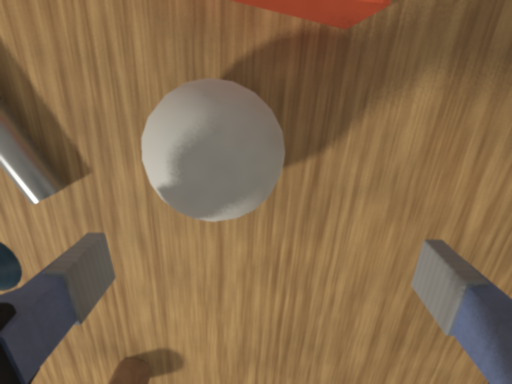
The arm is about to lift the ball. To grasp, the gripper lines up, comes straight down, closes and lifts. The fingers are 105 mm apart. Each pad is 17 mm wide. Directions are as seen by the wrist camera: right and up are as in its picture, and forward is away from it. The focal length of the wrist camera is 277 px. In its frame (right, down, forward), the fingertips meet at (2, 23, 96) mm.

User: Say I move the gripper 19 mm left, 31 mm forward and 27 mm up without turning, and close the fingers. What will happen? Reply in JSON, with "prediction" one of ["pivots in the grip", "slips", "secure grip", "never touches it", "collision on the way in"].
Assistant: {"prediction": "secure grip"}

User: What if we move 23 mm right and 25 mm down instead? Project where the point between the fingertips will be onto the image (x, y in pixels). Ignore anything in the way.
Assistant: (328, 333)

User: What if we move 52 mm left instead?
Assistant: (111, 259)

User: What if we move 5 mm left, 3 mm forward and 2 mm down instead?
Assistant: (246, 262)

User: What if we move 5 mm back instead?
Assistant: (262, 264)

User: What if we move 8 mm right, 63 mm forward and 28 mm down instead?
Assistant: (274, 281)

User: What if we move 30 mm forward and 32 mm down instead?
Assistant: (260, 314)

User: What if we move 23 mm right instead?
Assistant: (329, 259)
